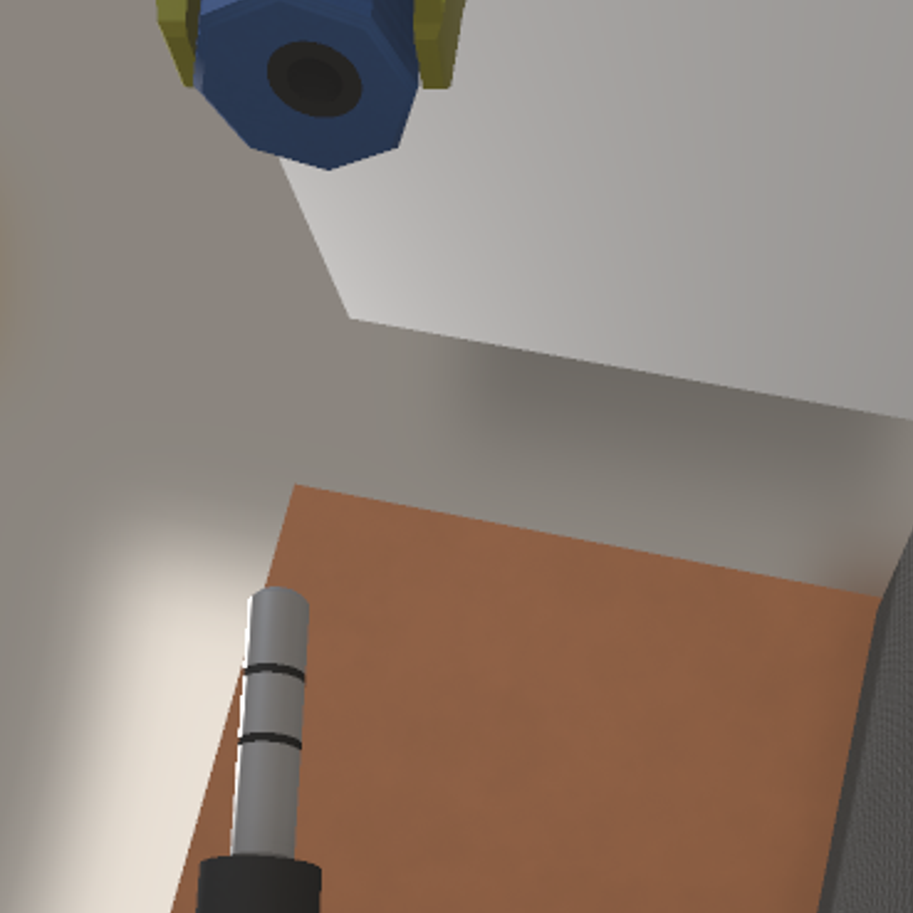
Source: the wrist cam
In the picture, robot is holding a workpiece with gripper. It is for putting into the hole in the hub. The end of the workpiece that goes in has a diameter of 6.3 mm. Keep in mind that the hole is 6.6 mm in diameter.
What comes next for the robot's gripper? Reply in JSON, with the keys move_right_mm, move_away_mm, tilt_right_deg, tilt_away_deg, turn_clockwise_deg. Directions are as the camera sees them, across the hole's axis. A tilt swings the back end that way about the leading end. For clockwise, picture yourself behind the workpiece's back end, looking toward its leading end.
{"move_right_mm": 0.0, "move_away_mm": 0.0, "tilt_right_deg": 0, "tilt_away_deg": 0, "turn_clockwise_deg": 0}
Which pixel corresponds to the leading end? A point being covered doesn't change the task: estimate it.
(280, 595)
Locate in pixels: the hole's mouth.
(314, 80)
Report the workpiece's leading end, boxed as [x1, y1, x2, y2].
[258, 586, 301, 603]
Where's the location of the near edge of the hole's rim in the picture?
(316, 58)
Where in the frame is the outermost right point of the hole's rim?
(342, 87)
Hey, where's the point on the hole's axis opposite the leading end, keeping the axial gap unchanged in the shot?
(280, 595)
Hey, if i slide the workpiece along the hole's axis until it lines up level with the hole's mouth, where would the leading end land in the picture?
(314, 80)
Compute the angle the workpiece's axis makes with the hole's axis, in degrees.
0.0 deg
